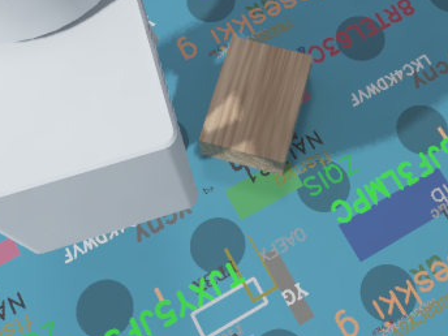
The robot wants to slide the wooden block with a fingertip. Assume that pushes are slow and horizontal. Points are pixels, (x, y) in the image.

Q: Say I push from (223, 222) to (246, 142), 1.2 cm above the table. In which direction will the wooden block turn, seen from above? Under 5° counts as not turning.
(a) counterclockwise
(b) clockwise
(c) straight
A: c
